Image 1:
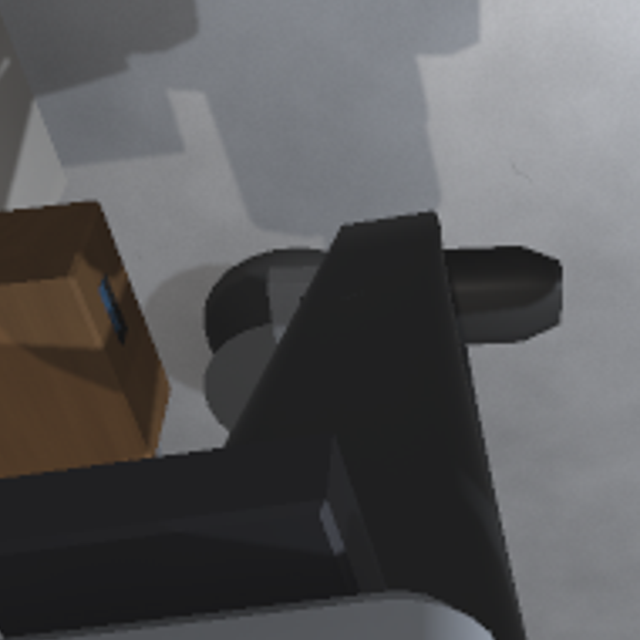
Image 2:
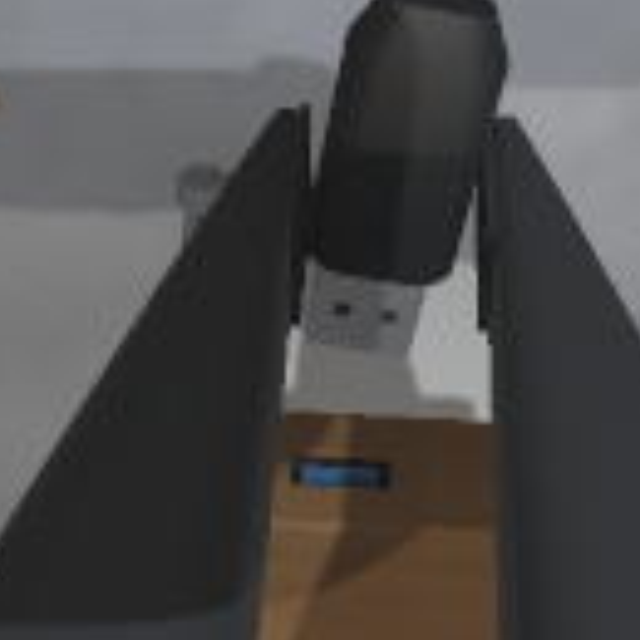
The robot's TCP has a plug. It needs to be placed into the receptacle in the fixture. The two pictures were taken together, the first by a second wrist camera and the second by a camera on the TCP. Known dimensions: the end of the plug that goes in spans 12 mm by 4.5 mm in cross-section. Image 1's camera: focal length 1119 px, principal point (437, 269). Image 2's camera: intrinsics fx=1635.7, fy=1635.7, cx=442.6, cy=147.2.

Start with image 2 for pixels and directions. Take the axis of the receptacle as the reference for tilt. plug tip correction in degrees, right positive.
6
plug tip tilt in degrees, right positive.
-6
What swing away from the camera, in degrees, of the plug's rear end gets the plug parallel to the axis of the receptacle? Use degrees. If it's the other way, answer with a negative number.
-2
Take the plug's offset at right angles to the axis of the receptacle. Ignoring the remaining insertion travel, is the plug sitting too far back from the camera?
No.
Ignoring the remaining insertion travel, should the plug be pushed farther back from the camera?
Yes.
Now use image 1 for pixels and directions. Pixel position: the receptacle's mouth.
(113, 310)
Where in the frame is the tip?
(271, 306)
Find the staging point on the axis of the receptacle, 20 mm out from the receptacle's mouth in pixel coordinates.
(235, 295)
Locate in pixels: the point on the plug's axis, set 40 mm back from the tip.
(524, 294)
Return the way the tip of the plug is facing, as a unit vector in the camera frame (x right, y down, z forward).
[-1.00, 0.05, -0.04]
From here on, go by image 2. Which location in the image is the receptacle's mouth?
(341, 472)
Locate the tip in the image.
(357, 338)
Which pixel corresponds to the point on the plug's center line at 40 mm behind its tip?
(429, 43)
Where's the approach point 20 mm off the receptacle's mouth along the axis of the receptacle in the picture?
(352, 356)
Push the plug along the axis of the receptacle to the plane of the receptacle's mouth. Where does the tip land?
(341, 494)
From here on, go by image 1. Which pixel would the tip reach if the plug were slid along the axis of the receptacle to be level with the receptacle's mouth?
(109, 325)
